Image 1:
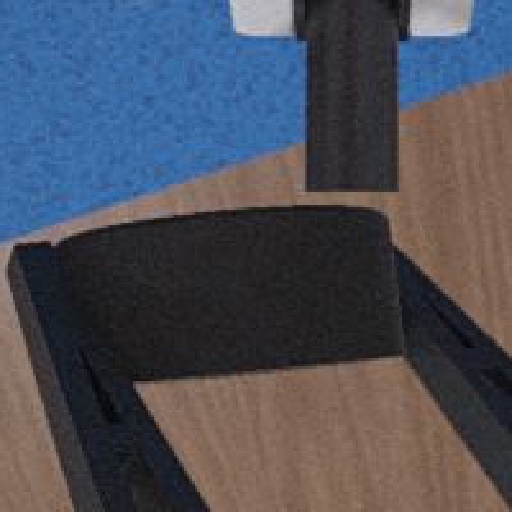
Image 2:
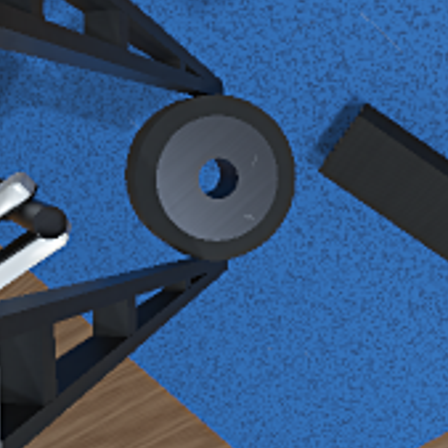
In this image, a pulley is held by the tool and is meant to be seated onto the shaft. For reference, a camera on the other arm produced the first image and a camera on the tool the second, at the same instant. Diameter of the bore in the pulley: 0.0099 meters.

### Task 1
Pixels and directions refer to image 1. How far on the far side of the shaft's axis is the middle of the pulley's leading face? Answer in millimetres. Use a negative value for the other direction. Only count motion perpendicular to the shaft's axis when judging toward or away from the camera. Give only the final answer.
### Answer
37.7
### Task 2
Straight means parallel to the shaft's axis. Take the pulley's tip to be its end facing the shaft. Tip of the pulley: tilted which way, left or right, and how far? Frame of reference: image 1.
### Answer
6° to the left
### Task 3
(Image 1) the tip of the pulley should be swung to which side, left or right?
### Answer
right
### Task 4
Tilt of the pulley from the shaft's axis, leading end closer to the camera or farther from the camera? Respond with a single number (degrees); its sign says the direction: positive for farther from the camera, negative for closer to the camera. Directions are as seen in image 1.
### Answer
8
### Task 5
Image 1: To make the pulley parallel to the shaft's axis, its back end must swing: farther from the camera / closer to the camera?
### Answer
Farther
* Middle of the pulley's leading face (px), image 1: [219, 232]
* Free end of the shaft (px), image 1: [352, 192]
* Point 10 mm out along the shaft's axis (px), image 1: [352, 303]
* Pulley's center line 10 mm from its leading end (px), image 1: [228, 316]
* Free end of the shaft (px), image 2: [50, 223]
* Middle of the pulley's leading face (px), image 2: [201, 174]
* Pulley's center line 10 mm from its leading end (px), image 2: [211, 176]
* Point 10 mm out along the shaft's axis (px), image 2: [60, 228]
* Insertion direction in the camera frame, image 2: [-0.49, -0.11, 0.87]
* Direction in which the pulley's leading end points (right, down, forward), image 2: [-0.33, -0.11, 0.94]
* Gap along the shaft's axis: 4.7 mm
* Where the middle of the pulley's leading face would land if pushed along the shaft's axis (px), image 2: [194, 173]
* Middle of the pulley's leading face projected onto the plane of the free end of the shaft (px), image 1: [219, 192]
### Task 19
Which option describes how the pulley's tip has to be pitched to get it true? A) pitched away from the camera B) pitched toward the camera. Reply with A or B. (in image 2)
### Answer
B
